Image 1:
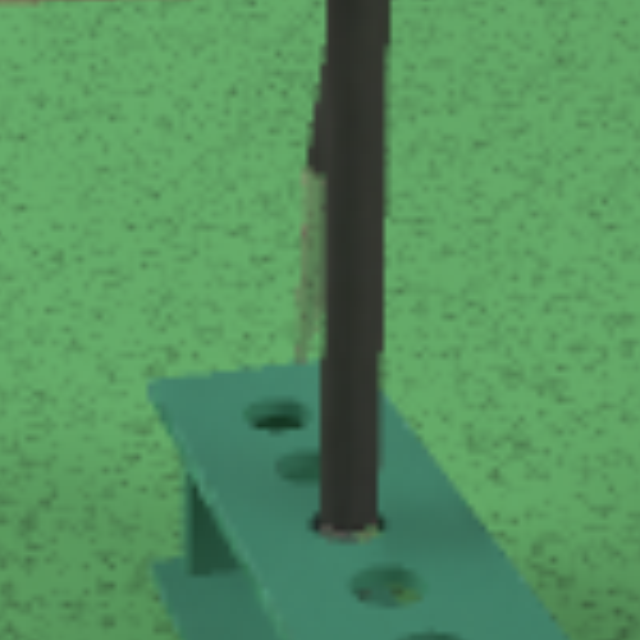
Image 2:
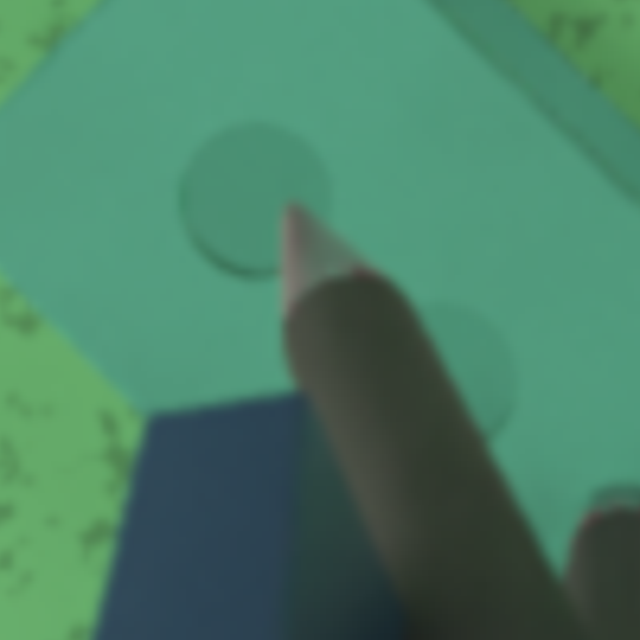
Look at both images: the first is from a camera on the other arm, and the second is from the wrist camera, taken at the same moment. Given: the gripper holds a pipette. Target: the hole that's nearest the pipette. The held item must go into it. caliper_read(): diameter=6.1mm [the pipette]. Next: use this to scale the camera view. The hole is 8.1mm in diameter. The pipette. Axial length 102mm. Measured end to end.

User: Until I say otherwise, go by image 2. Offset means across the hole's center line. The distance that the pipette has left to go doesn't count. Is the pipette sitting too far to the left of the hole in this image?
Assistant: No

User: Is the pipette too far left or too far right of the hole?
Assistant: right

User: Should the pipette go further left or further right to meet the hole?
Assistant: left

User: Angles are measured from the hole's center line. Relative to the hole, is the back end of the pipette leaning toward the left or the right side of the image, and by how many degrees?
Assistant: Toward the right side, 11 degrees

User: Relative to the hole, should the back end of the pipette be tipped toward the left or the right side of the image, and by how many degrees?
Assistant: Toward the left side, 11 degrees

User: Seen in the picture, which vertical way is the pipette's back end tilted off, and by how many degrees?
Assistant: Down, 3°
